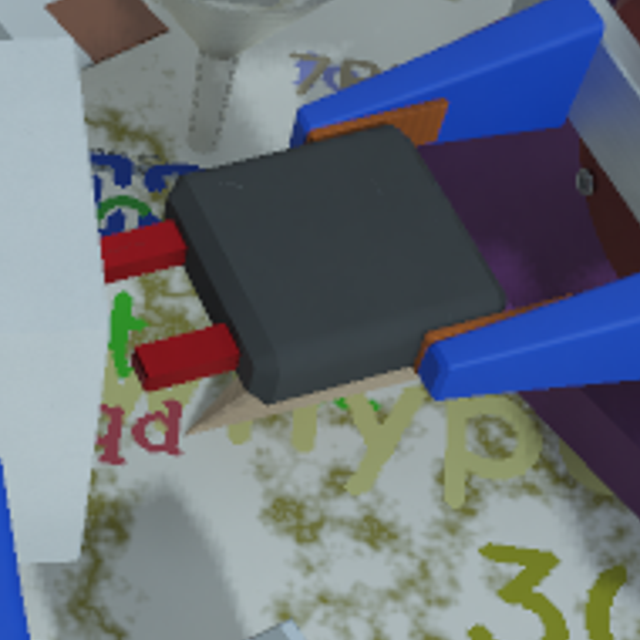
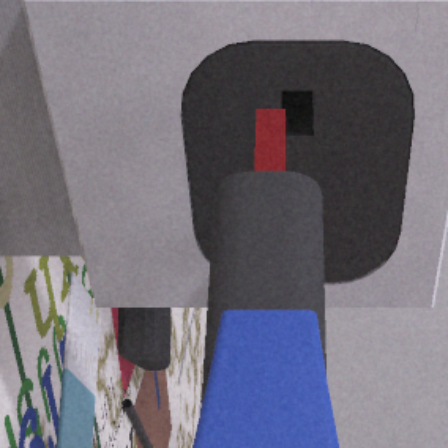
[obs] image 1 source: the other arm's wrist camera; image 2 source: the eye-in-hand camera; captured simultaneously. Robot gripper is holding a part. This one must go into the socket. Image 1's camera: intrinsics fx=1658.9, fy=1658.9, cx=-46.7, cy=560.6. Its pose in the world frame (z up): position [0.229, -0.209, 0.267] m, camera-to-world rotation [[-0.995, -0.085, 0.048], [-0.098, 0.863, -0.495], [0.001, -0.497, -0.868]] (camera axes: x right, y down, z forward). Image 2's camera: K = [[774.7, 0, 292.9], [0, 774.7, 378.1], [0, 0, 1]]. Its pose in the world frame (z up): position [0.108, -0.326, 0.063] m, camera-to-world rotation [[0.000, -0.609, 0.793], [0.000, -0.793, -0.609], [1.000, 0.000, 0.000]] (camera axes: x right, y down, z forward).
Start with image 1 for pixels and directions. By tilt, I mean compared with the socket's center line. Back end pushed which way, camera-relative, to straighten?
Toward the camera.

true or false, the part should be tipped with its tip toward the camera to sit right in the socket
false

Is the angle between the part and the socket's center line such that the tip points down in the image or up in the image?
down

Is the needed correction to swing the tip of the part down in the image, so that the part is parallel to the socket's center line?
no

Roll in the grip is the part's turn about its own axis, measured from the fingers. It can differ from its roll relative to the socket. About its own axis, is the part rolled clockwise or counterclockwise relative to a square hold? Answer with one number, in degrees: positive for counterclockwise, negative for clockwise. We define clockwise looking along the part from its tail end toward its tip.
0

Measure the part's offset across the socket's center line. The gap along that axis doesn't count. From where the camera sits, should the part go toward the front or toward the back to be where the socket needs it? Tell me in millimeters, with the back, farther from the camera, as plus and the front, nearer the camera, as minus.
-1.1 mm

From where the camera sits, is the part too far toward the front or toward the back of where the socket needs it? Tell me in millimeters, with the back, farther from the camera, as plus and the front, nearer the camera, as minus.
+1.1 mm

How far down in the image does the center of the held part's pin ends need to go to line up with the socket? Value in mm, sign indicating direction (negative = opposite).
-4.5
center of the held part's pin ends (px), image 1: (112, 316)
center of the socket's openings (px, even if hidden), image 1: (80, 288)
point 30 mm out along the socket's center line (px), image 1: (271, 281)
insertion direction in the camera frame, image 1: [-1.00, 0.04, -0.03]
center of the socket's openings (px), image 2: (297, 178)
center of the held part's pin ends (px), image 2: (273, 179)
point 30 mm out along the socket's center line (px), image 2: (298, 300)
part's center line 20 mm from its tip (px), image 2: (271, 287)
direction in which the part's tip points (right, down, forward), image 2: [0.00, -0.87, 0.49]
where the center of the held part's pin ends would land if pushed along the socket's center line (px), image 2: (274, 162)
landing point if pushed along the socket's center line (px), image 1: (80, 317)

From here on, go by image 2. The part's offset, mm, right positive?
-3.7 mm

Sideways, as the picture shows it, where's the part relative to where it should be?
Too far left
